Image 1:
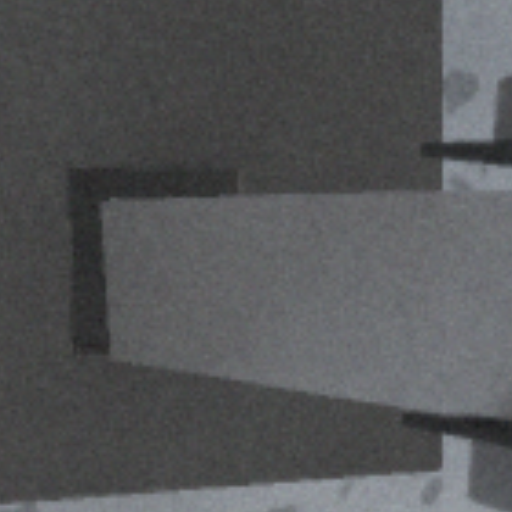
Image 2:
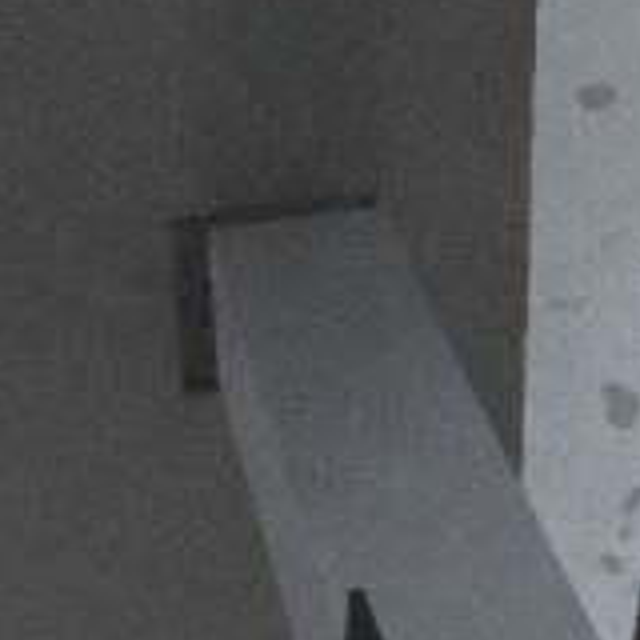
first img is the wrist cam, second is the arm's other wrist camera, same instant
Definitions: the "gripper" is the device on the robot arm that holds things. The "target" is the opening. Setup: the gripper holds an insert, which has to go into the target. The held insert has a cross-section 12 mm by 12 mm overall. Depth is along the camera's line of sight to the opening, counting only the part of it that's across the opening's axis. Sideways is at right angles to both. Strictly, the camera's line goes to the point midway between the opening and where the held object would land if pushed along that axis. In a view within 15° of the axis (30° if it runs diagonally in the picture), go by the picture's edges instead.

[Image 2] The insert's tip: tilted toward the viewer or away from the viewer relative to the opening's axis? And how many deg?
toward, 1 deg
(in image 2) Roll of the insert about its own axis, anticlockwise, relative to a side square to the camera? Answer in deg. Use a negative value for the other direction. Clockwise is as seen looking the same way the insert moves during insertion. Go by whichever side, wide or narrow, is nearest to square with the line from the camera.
-16
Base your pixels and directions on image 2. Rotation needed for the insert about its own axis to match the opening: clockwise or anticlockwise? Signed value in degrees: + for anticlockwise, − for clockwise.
-2
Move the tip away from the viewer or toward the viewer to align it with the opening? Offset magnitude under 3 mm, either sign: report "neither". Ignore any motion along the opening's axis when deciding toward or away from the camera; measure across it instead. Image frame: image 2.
neither
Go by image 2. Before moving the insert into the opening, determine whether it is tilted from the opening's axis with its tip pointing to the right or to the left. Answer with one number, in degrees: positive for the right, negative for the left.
1
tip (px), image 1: [180, 276]
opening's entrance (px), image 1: [160, 258]
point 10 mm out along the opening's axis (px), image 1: [212, 261]
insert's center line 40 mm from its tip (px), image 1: [425, 291]
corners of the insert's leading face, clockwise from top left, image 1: [100, 200], [247, 195], [256, 348], [110, 359]
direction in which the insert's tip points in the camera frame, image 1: [-0.53, -0.12, 0.84]
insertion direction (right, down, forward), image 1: [-0.55, -0.13, 0.83]
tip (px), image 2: [297, 296]
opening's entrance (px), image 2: [274, 298]
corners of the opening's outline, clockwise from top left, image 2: [175, 219], [368, 199], [369, 374], [183, 393]
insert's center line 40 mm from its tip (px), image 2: [410, 585]
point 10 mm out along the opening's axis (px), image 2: [297, 354]
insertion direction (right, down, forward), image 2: [-0.01, -0.47, 0.88]
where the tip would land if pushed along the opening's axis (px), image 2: [292, 286]
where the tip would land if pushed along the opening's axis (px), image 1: [170, 275]
